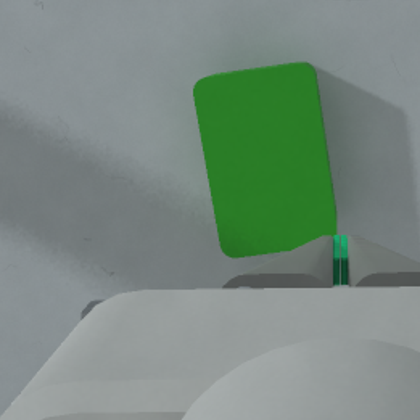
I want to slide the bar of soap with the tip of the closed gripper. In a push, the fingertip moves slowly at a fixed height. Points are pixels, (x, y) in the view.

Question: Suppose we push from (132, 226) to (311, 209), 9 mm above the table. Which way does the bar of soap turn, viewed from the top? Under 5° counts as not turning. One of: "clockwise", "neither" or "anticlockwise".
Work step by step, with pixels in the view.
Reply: In the view, it goes mostly right.
The center of mass is at (269, 158).
The push's line passes below the center of mass.
Pushing right, below the center of mass, turns it counterclockwise.
Answer: anticlockwise
